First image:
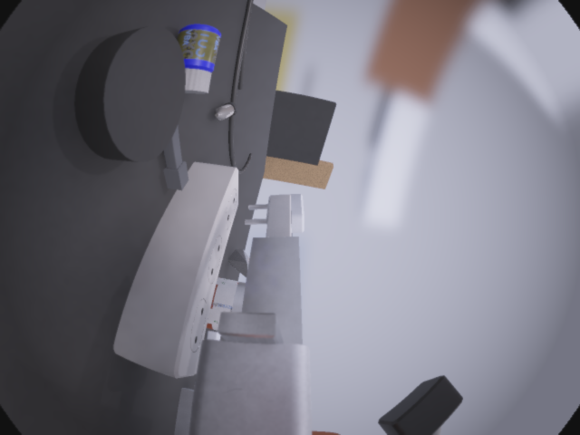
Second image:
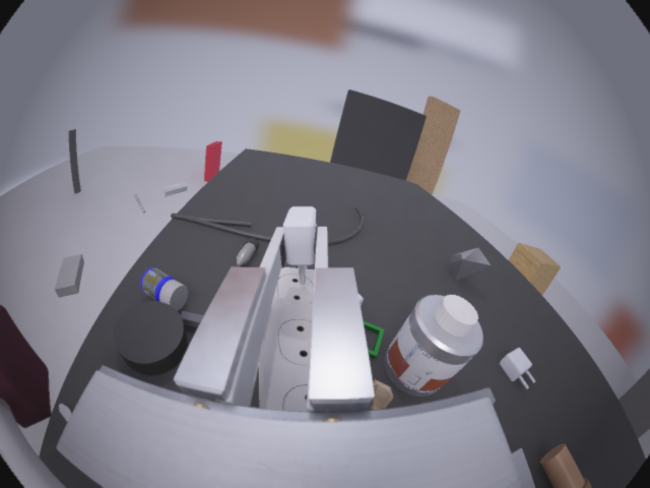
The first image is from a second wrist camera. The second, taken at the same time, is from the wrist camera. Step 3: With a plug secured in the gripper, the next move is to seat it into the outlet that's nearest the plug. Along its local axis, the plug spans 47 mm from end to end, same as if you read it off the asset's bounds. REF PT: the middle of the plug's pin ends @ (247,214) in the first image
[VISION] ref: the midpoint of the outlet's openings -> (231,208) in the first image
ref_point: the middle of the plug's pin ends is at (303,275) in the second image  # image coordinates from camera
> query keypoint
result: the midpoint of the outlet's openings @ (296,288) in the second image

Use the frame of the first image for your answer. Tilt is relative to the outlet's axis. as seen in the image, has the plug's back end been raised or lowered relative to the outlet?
it's been raised.
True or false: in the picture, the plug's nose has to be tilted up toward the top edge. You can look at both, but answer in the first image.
True
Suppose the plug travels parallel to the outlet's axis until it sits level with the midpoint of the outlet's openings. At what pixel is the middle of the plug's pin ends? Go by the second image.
(300,289)
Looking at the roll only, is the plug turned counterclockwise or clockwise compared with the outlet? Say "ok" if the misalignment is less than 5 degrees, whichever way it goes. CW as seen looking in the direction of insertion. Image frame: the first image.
clockwise
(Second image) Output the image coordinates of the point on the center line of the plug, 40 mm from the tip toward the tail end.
(301,223)
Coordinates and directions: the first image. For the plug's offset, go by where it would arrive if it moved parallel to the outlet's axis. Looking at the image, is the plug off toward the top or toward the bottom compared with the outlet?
It's off toward the bottom of the image.
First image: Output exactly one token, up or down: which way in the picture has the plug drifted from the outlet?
down
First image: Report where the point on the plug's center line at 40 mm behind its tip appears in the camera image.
(295,212)
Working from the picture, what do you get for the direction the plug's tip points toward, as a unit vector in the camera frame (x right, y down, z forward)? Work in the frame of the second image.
[0.00, 0.89, 0.46]
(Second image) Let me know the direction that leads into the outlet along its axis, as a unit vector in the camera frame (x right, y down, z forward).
[-0.22, 0.84, 0.49]
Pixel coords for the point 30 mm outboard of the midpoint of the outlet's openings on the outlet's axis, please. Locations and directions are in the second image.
(302,256)
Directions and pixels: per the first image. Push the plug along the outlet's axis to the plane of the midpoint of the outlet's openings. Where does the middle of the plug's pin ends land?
(231,211)
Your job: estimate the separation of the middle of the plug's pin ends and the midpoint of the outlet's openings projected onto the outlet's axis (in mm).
13.7 mm
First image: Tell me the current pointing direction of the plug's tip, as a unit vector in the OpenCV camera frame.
[-1.00, 0.03, 0.03]
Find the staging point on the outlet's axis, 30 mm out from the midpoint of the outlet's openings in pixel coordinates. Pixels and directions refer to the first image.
(266,214)
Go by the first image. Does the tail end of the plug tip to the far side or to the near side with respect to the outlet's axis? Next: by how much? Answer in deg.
near side, 7 degrees
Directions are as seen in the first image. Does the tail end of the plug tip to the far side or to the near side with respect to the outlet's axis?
near side
